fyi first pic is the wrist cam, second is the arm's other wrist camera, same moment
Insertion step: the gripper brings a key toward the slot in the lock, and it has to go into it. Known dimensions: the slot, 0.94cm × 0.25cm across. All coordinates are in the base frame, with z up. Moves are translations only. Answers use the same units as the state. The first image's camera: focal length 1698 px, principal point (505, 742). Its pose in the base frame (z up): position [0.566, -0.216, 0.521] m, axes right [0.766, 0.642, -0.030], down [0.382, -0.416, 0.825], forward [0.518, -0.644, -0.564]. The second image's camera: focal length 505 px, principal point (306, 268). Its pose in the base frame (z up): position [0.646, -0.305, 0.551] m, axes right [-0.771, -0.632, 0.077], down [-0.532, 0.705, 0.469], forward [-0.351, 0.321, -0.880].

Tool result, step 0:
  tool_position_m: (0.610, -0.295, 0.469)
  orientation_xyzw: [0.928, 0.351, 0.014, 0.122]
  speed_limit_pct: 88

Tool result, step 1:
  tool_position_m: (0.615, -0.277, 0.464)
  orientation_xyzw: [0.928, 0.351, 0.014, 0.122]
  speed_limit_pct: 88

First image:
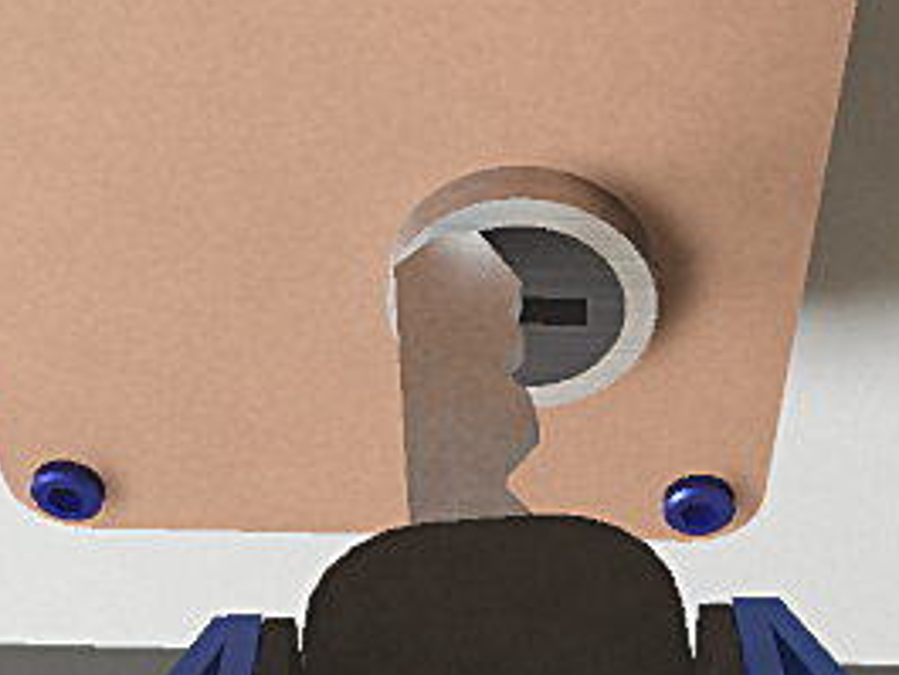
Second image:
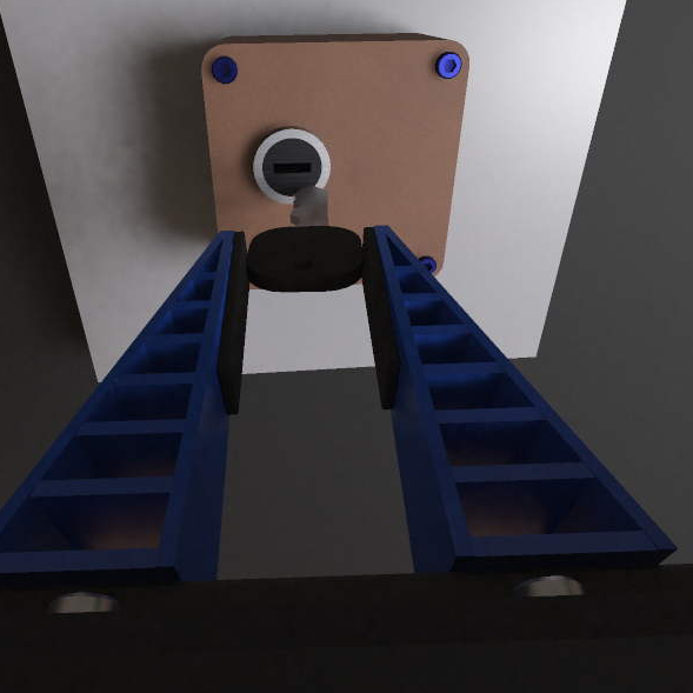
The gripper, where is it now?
(0.615, -0.277, 0.464)

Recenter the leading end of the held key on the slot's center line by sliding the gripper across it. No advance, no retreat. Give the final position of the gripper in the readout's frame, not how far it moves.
(0.622, -0.279, 0.464)

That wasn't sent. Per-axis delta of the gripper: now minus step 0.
(0.005, 0.018, -0.005)
